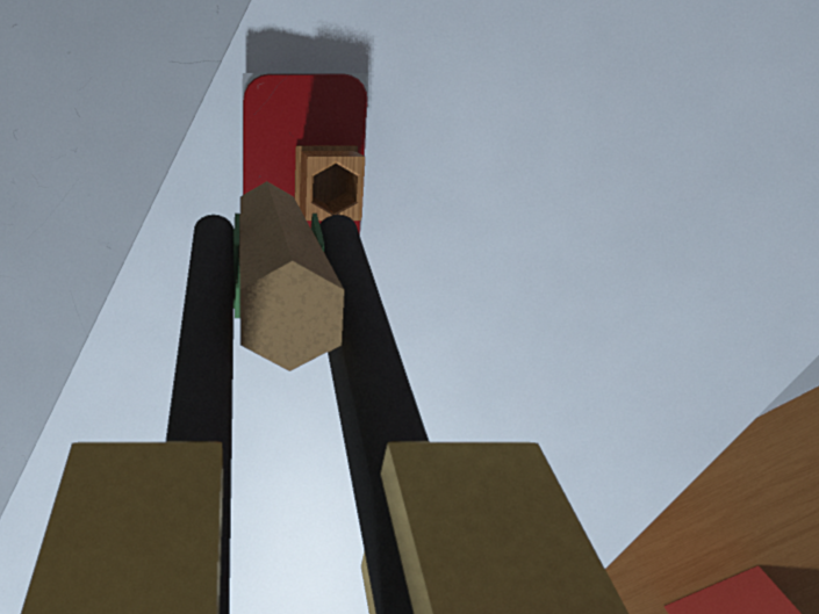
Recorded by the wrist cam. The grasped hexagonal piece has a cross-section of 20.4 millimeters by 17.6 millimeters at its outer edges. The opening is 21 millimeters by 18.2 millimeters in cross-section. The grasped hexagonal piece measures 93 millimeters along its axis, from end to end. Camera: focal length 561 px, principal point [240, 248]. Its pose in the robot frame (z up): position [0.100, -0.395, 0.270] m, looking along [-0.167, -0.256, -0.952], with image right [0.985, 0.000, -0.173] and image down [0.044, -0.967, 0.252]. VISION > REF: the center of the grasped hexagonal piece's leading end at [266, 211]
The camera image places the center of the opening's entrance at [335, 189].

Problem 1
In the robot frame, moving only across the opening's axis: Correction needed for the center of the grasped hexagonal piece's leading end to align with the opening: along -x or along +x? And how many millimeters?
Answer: +x, 29.5 mm

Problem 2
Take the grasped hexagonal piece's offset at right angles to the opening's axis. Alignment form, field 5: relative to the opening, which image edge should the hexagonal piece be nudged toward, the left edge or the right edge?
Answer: Right edge

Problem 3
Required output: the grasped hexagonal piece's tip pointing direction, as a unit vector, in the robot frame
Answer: [-0.17, 0.00, -0.98]

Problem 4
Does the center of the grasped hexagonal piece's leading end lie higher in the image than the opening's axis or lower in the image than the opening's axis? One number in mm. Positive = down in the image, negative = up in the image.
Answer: +0.9

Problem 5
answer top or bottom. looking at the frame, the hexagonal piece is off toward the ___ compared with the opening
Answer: bottom

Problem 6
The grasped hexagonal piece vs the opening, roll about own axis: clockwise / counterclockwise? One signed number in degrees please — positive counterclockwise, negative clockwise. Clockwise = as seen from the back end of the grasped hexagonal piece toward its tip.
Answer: 0

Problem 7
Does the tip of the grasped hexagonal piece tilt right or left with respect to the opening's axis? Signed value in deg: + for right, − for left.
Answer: 0

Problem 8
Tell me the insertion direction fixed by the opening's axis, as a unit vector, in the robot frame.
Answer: [-0.18, 0.00, -0.98]

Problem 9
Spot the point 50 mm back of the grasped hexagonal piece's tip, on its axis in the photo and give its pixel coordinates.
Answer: [275, 251]

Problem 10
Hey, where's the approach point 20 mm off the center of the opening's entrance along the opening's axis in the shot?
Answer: [344, 197]

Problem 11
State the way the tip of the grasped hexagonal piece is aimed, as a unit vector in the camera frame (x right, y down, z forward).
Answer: [0.00, -0.26, 0.97]

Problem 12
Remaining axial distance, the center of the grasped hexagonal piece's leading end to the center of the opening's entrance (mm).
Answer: Hard to tell from nearly end-on: roughly 37 to 61 mm. A look from the side would settle it.

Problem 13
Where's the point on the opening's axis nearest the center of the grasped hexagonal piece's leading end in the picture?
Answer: [357, 209]

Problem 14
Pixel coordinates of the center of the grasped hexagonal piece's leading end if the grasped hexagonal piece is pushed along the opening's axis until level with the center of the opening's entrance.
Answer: [261, 191]

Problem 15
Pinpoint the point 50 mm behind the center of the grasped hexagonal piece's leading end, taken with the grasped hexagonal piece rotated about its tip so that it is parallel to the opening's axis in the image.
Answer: [276, 251]
